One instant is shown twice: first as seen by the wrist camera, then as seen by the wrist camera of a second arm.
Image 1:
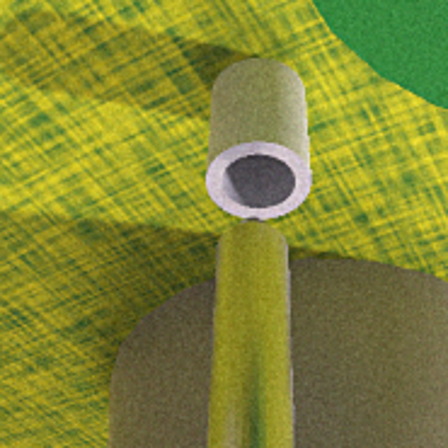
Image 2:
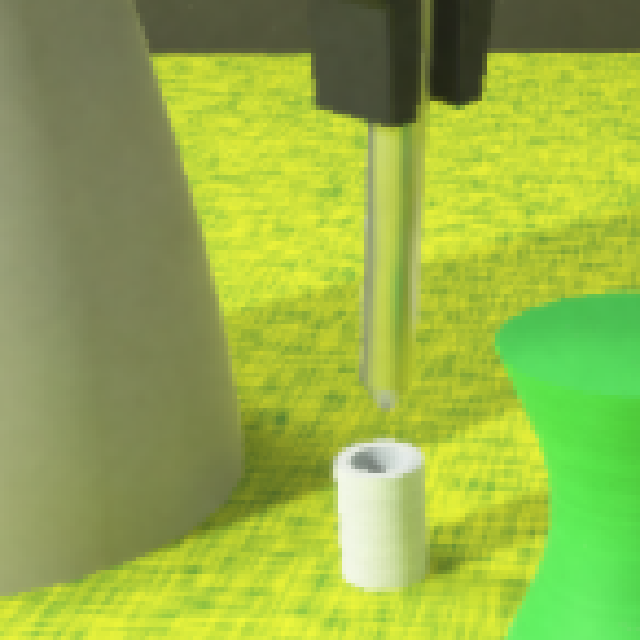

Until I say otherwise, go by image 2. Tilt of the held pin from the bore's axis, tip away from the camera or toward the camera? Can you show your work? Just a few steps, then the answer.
If it were straight, the held pin would be seen about 67° from end-on
It's seen about 63° from end-on
Its back end leans 67 - 63 = 4° toward the camera, so its tip points away from the camera
=> Away
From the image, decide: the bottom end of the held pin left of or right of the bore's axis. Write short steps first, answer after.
Tip at [386, 407], bore at [379, 459]
Gap along the axis ≈ 10.3 mm
Pushed straight in, it lands at [388, 459]
Its miss has a component of 9.1 px right
Scale that way ≈ 5.55 px/mm
Offset = 9.1 / 5.55 = 1.6 mm
=> Right
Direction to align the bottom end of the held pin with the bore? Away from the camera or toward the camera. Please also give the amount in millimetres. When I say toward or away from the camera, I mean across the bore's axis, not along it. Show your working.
Image 2: tip at [386, 407], bore at [379, 459]
Image 1: tip at [252, 222], bore at [258, 182]
Let g be the gap along the axis, d the offset away from image 2's camera, and s the offset to the right in image 2
s ≈ 1.6 mm
In image 2 it looks 9.2 mm out along the axis: 0.91 g + 0.42 d = 9.2
In image 1 it looks -0.9 mm across the axis (right is positive): -0.77 d - 0.64 s = -0.9
Solving: g = 10.2 mm, d = -0.2 mm
=> Away, 0.2 mm
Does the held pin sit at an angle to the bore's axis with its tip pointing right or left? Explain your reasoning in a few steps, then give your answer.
Tip at [386, 407]
50 mm back along its center line: [397, 133]
If it were straight, that would be at [371, 128]
The difference has a component of 25.3 px right
At about 6.1 px/mm, that's 25.3 / 6.1 = 4.1 mm
Its back end leans asin(4.1 / 50) = 5° that way, so its tip points left
=> Left
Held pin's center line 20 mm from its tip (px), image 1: [251, 323]
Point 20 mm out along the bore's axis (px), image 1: [258, 280]
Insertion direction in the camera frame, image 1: [0.00, -0.85, 0.52]
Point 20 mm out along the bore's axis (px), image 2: [374, 355]
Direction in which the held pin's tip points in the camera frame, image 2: [-0.05, 0.89, 0.46]
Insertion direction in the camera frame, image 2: [0.04, 0.91, 0.40]
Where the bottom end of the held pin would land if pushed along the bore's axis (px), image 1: [252, 175]
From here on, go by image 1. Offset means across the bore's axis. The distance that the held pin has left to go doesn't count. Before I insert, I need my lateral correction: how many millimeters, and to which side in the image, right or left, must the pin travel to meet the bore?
0.9 mm, right
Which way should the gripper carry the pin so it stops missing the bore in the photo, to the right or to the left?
It should carry it to the right.
